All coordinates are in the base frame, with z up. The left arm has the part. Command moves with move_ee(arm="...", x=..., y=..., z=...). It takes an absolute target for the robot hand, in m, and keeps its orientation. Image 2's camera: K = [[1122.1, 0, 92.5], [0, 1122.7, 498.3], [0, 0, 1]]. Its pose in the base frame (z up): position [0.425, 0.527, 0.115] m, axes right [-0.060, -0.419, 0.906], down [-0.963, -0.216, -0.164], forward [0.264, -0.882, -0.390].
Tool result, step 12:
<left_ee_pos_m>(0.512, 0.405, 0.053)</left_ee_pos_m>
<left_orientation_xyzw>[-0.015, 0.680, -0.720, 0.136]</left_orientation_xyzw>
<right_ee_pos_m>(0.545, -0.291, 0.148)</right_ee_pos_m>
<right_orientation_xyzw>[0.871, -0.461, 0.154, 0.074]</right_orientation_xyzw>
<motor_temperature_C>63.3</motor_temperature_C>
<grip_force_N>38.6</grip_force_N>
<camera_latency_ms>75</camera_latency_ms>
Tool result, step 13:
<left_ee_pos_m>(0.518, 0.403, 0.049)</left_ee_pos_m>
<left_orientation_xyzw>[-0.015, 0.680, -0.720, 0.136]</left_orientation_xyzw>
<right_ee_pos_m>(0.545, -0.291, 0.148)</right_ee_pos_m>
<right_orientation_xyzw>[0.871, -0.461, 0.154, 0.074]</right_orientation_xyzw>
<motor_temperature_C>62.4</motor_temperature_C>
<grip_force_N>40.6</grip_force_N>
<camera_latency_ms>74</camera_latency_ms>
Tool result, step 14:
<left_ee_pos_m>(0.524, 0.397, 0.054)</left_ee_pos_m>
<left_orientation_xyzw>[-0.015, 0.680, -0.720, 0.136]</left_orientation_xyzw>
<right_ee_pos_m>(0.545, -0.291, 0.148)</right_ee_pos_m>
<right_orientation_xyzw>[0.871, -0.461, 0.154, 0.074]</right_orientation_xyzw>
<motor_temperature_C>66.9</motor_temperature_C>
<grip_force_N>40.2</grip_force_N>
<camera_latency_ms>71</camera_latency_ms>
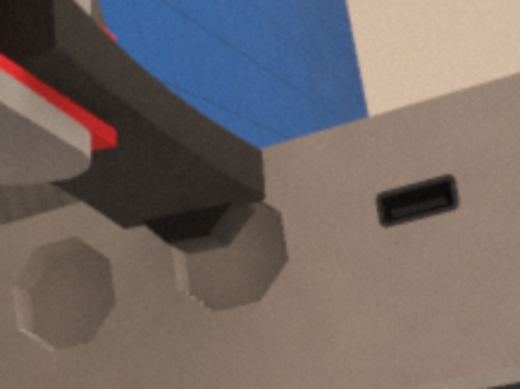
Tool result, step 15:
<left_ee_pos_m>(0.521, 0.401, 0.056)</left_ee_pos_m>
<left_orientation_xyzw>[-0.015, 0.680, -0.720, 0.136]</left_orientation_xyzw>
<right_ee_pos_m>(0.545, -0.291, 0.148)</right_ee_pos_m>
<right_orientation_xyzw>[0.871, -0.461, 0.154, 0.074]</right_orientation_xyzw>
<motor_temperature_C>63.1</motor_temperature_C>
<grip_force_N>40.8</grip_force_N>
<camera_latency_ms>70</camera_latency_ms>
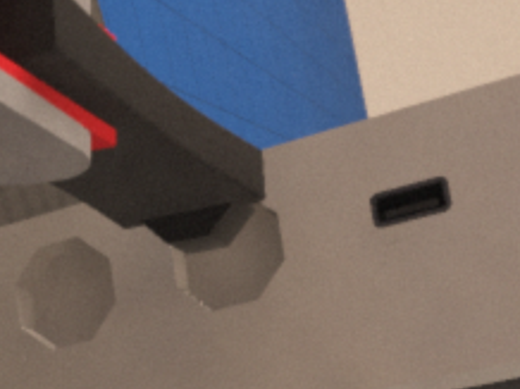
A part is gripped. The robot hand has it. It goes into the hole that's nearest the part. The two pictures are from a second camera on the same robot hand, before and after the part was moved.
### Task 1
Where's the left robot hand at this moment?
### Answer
(0.521, 0.401, 0.056)
